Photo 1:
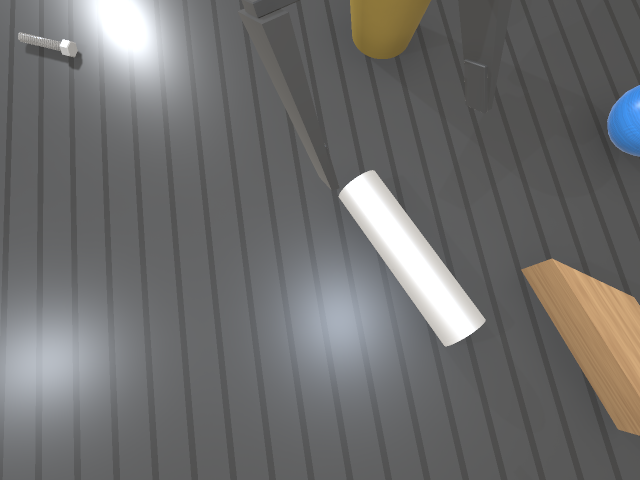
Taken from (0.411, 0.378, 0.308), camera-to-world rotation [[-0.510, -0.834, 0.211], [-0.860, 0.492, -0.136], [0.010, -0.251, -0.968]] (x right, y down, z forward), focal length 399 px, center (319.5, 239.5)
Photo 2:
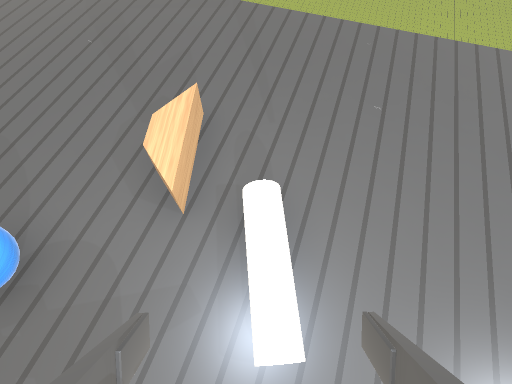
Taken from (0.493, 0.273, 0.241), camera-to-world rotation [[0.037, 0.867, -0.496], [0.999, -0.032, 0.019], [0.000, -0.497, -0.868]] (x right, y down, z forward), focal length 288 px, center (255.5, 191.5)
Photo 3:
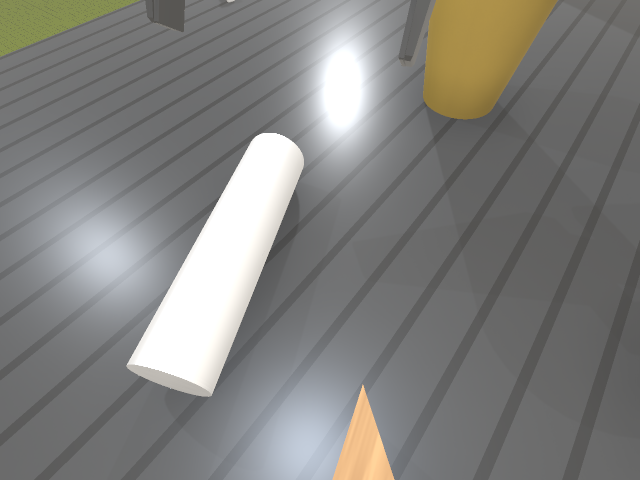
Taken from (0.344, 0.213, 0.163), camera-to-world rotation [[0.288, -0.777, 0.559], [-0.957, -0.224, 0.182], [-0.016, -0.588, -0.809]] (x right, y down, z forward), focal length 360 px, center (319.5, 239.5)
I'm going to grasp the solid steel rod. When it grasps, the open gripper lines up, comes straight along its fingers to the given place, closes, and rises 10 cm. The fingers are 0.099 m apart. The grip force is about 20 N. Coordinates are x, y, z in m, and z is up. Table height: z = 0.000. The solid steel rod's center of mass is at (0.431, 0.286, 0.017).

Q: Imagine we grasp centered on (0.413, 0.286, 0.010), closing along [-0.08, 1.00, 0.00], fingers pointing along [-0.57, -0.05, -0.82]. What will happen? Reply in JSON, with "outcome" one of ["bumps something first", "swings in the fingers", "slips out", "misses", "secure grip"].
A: {"outcome": "secure grip"}
